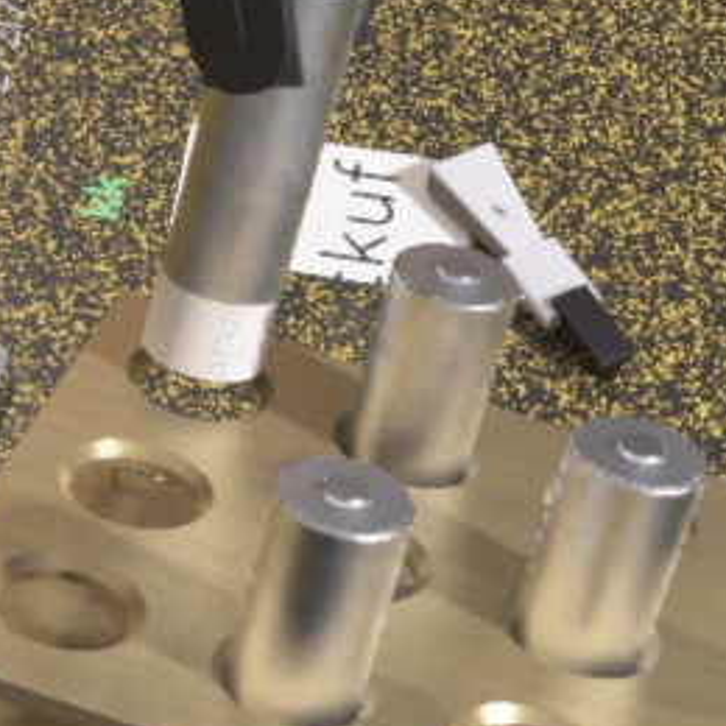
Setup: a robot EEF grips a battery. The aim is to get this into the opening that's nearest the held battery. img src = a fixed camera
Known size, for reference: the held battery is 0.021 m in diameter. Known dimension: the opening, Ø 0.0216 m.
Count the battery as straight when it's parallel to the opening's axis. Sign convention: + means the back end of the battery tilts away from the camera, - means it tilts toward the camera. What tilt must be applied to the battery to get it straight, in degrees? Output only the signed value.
-6
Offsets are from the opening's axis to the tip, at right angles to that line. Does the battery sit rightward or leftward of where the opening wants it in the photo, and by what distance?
Leftward, 0.8 mm
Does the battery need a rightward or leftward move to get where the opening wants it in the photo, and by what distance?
Rightward, 0.8 mm
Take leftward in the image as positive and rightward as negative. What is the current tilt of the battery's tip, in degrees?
2°
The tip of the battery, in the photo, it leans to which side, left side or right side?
left
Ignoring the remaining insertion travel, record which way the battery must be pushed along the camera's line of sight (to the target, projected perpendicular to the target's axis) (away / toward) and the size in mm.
Toward, 2.1 mm
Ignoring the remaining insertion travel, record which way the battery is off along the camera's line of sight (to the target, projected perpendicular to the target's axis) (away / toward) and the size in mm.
Away, 2.1 mm
